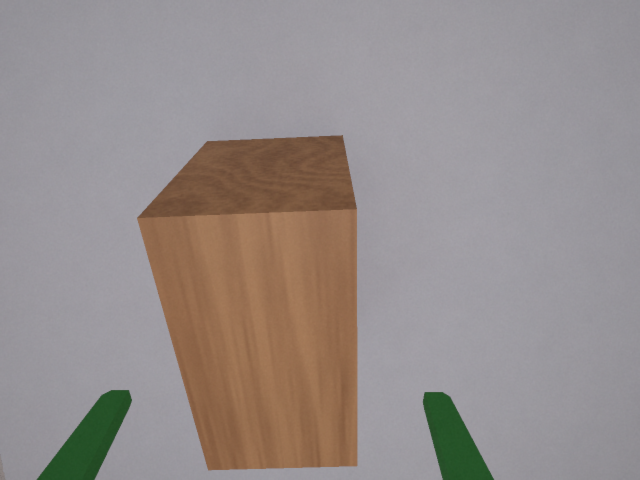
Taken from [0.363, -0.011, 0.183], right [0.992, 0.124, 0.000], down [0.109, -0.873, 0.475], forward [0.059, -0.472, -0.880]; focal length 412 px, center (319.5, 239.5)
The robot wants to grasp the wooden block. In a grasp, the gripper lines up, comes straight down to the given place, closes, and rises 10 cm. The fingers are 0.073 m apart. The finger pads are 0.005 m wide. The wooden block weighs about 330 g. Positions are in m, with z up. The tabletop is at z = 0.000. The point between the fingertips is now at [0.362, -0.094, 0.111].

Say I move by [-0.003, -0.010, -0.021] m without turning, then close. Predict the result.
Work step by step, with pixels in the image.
Open fingertips: [150, 362] and [389, 363]
Their height above the table: 0.090 m
Way in: clear.
Between the pads: nothing. They close 0.010 m short of it.
Answer: The fingers miss it, and close on air.

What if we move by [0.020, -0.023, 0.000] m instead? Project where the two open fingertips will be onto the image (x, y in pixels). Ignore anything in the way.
[213, 458] and [475, 460]

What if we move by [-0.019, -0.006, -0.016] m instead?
[87, 360] and [341, 361]
